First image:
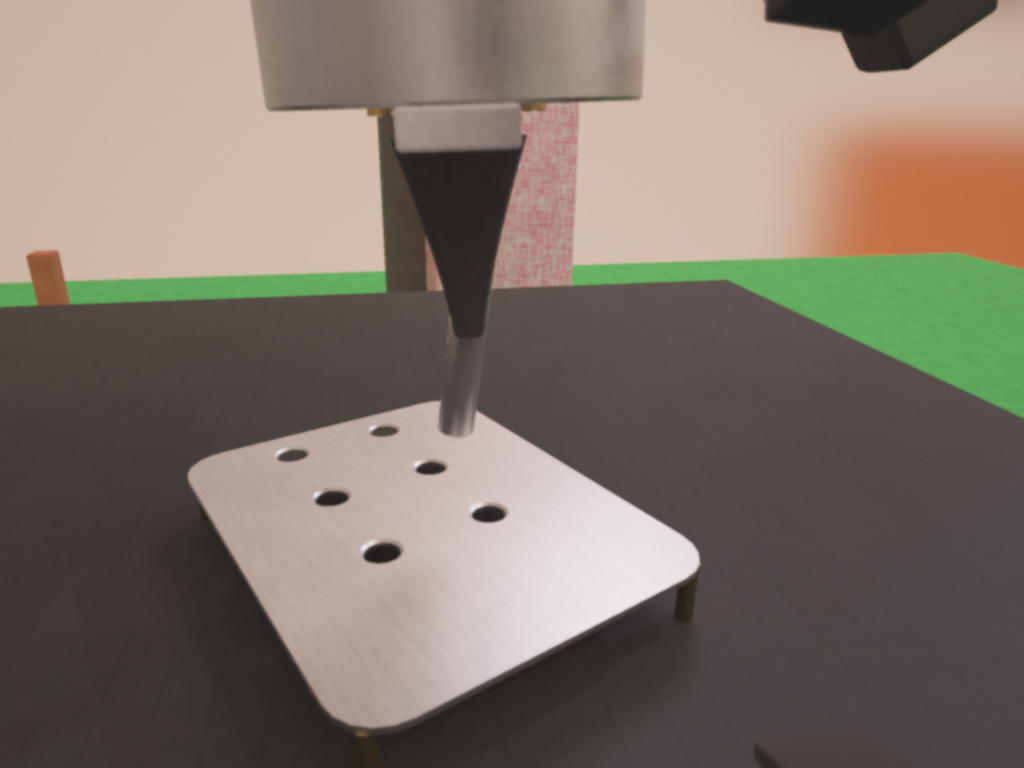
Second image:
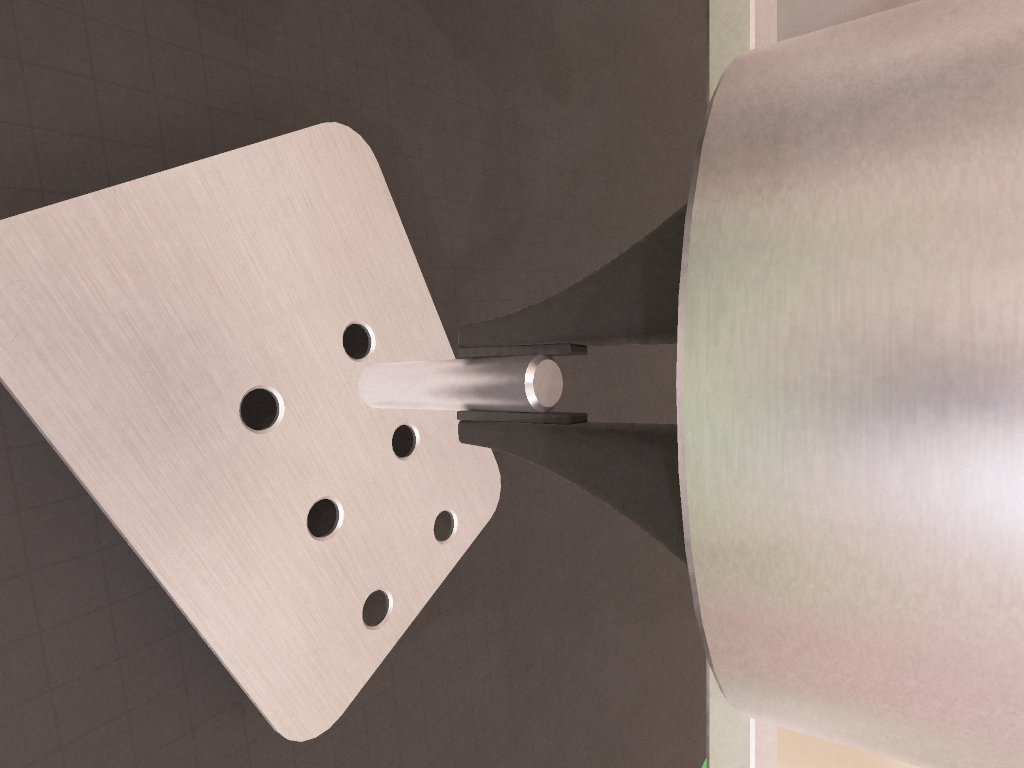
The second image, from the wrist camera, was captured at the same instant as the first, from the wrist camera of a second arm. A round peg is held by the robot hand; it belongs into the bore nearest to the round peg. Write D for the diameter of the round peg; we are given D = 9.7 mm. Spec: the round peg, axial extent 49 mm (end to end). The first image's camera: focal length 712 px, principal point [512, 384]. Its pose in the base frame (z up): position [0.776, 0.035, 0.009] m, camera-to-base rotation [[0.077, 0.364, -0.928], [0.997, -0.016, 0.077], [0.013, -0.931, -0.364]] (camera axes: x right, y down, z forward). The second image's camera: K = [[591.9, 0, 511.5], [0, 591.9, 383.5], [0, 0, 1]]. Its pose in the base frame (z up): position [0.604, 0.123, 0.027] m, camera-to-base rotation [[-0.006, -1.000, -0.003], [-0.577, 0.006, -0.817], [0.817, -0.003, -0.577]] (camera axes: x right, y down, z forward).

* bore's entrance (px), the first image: [488, 512]
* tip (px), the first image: [455, 432]
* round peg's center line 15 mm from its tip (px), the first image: [461, 380]
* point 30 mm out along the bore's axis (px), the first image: [488, 417]
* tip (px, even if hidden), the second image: [374, 385]
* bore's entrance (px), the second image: [262, 409]
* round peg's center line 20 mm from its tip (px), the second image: [434, 385]
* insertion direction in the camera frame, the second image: [-0.82, 0.00, 0.58]
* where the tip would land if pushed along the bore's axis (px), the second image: [296, 386]
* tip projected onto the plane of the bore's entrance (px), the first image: [456, 523]

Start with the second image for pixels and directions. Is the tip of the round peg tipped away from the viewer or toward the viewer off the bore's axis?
away

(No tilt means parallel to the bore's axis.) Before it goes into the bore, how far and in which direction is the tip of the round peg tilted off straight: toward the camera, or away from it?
7° away from the camera

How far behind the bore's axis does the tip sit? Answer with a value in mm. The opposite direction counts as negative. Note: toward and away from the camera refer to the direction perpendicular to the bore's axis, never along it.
9.0

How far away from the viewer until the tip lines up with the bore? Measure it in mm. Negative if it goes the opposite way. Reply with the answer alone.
-9.0

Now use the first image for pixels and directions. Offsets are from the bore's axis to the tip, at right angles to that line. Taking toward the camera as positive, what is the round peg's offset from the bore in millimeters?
5.6 mm

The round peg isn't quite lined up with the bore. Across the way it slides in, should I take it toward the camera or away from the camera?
away
